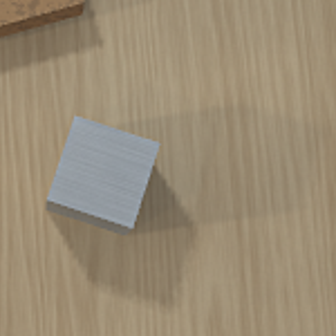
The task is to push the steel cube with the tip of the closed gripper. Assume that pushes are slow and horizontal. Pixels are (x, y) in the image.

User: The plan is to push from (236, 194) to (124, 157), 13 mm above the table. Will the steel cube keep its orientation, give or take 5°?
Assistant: No.
